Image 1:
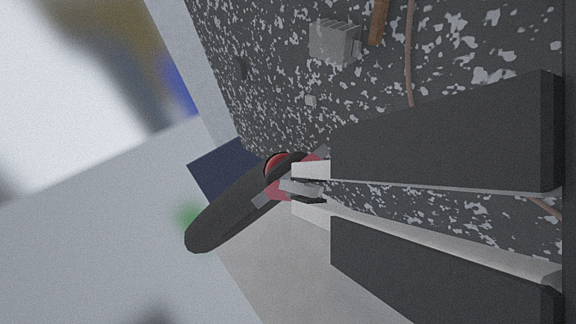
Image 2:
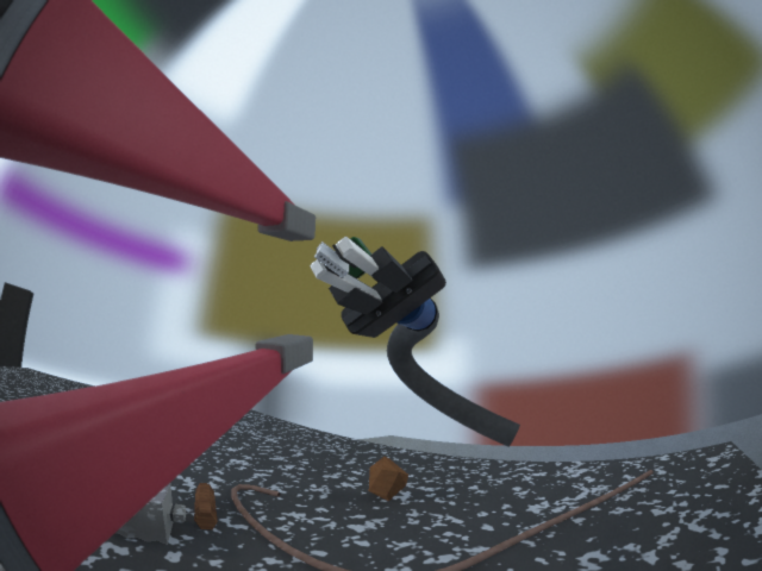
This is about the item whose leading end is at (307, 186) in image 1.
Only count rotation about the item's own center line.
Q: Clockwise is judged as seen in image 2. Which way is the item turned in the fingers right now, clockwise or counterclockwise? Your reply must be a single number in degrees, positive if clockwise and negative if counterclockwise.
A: -13
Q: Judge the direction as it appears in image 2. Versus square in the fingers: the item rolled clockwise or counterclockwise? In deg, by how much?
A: counterclockwise, 13°
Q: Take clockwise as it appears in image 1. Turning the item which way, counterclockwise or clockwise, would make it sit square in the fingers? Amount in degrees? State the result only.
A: counterclockwise, 13°
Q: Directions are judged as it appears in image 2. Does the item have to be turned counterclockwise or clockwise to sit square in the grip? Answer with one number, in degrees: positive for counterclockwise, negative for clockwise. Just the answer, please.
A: -13
